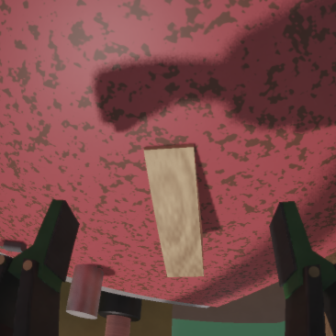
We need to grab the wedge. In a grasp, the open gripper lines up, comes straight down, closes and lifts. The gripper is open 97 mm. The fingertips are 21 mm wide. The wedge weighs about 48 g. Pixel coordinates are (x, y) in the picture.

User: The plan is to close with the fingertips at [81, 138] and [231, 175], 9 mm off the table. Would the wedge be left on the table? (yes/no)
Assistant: yes
